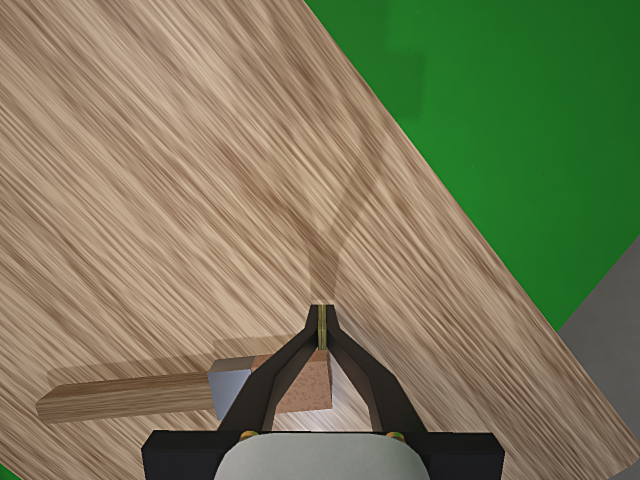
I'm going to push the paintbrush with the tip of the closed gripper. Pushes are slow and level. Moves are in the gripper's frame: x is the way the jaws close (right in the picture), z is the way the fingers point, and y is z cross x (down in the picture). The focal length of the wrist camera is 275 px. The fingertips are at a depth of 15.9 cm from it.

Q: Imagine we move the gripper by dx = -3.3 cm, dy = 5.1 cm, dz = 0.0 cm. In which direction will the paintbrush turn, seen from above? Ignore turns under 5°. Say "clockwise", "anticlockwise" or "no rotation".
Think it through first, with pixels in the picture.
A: The push goes from (322, 313) to (268, 389).
In the picture, it goes mostly down.
The center of mass is at (205, 390).
The push's line passes right of the center of mass.
Pushing down, right of the center of mass, turns it clockwise.
Answer: clockwise

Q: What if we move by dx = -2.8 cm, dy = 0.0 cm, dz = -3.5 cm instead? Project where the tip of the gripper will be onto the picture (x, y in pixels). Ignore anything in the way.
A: (259, 348)

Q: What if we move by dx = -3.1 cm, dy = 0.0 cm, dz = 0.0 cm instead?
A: (268, 312)

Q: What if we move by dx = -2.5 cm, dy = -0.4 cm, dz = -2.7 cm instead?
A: (268, 330)
